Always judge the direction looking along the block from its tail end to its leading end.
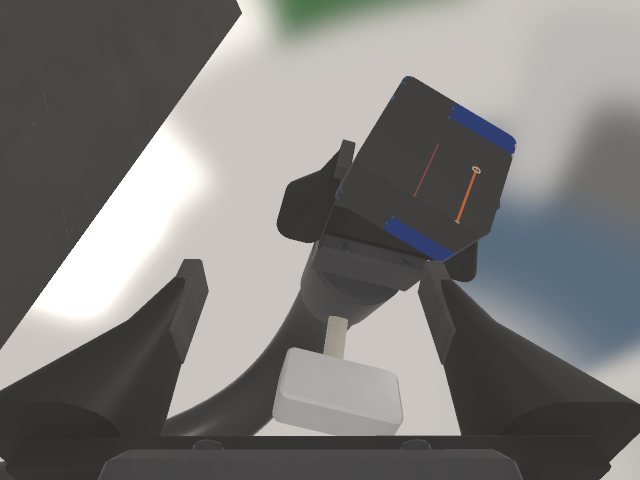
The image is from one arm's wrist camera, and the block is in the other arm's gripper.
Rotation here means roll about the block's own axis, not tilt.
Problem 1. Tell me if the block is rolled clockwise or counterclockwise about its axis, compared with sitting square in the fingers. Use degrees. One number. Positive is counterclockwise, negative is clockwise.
+16
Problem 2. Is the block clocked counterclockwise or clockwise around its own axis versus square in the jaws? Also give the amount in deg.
16° counterclockwise
